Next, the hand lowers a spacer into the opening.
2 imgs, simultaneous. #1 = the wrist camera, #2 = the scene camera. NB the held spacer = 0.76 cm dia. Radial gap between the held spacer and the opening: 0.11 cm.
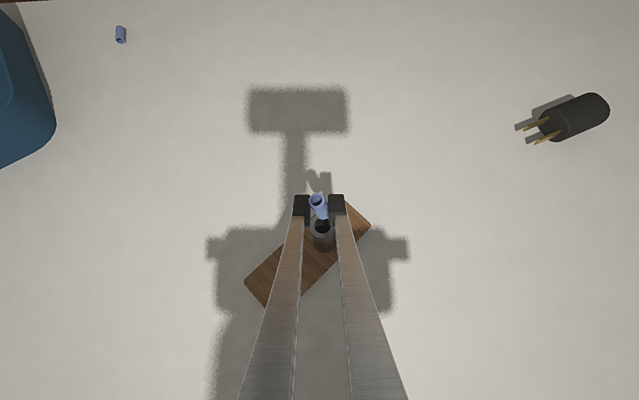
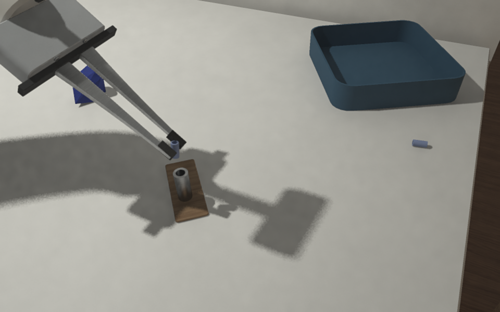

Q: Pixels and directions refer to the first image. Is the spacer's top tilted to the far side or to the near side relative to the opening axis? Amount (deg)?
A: Far side, 1°
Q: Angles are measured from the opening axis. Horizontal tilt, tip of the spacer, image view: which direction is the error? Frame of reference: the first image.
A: Right
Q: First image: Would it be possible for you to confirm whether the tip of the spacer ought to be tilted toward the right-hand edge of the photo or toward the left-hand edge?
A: It ought to be tilted toward the left-hand edge.
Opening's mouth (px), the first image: x=322, y=225
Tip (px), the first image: x=323, y=212
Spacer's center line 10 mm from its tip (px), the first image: x=319, y=205
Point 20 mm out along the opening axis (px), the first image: x=320, y=213
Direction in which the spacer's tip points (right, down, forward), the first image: [0.22, 0.38, 0.90]
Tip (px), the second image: x=175, y=156
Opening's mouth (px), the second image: x=180, y=172
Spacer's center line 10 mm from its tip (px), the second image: x=174, y=147
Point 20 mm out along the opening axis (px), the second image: x=177, y=157
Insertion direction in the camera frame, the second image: [0.03, 0.75, 0.67]
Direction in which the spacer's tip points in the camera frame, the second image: [-0.05, 0.84, 0.55]
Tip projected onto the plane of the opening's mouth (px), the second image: x=179, y=173
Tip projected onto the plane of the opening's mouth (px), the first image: x=325, y=226
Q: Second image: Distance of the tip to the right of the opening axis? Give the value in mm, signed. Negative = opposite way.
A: -1.5
